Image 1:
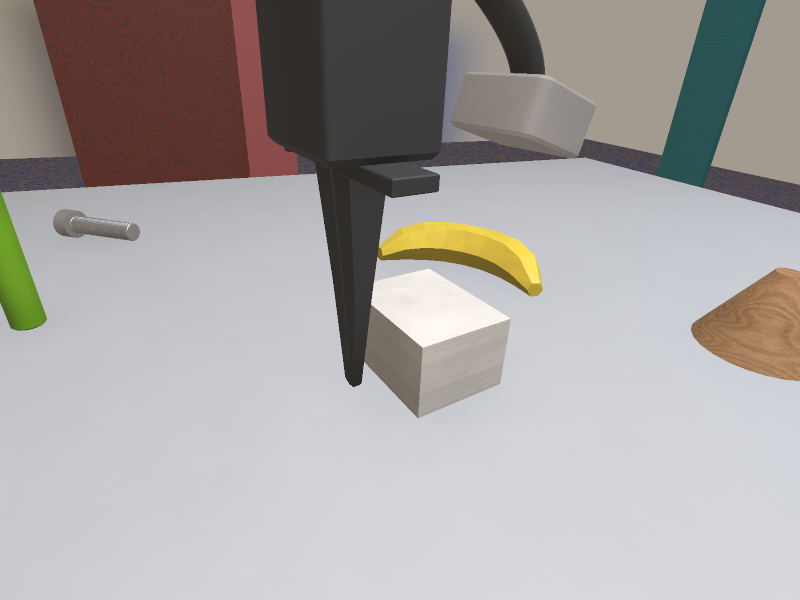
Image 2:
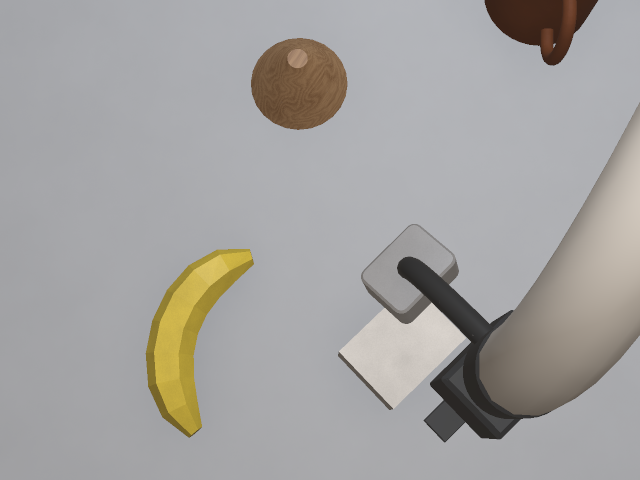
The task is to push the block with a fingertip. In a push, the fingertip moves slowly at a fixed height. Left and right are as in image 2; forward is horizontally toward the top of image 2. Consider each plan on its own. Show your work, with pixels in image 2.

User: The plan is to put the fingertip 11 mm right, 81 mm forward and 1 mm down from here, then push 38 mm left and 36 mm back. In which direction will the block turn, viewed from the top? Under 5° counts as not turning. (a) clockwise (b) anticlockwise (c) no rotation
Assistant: Center of mass: (400, 347)
Path: (472, 276) to (422, 325)
The line of the push goes through the center of mass.
That leaves almost no lever to turn it.
Answer: c

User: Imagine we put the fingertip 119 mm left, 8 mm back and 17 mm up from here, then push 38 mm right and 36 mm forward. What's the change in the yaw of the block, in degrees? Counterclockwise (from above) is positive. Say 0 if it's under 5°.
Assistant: Center of mass: (400, 347)
Path: (295, 398) to (349, 346)
Looking along the push, its line passes 25 mm left of the center of mass.
Pushing on the left turns it clockwise.
Answer: -10

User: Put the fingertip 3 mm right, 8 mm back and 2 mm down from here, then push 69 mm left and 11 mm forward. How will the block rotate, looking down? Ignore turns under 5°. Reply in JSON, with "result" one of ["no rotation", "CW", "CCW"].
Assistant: Center of mass: (400, 347)
Path: (465, 397) to (371, 382)
Looking along the push, its line passes 28 mm left of the center of mass.
Pushing on the left turns it clockwise.
Answer: {"result": "CW"}

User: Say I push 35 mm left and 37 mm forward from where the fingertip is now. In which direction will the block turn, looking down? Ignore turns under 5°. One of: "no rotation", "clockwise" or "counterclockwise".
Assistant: Center of mass: (400, 347)
Path: (461, 386) to (411, 335)
Looking along the push, its line passes 13 mm right of the center of mass.
Pushing on the right turns it counterclockwise.
Answer: counterclockwise

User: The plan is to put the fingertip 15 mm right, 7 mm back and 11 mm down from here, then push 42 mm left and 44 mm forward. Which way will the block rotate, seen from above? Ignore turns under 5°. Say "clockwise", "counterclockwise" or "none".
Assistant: Center of mass: (400, 347)
Path: (480, 396) to (421, 336)
Looking along the push, its line passes 19 mm right of the center of mass.
Pushing on the right turns it counterclockwise.
Answer: counterclockwise
